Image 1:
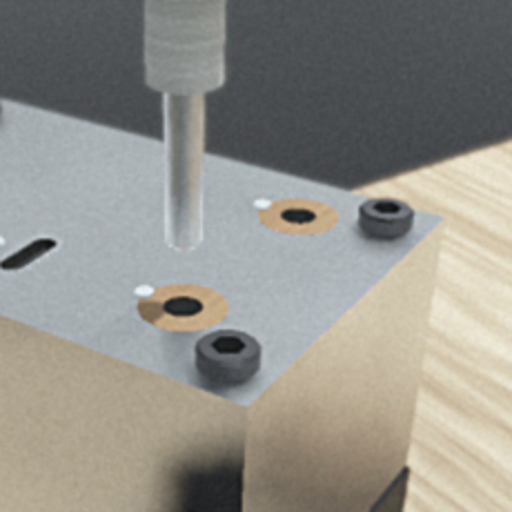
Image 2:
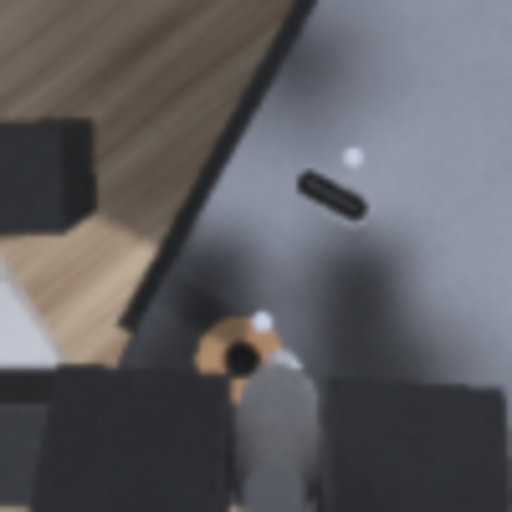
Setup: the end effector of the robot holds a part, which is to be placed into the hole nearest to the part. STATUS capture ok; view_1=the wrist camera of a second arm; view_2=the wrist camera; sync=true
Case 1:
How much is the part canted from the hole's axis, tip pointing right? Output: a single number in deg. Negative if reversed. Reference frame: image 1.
0
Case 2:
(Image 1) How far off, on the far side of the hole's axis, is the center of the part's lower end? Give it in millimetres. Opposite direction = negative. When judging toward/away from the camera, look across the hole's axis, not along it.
4.5
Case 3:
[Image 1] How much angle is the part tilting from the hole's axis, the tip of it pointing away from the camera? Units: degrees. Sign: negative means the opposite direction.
0
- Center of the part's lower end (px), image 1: (183,244)
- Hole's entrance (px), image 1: (182,306)
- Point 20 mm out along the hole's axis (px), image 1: (183,128)
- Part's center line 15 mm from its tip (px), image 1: (184,109)
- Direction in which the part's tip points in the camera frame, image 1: [0.00, 0.79, 0.61]
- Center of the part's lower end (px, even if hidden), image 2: (280,366)
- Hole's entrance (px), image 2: (241,360)
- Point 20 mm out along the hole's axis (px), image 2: (234,399)
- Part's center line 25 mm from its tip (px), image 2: (277,419)
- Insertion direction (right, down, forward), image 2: [0.01, 0.00, 1.00]
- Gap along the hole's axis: 5.0 mm
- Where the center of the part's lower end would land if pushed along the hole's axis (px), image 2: (280,357)
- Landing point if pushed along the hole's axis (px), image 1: (183,285)
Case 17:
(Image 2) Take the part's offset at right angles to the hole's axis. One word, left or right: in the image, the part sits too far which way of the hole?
right
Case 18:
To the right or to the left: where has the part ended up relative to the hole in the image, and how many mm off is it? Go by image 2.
To the right, 4.5 mm
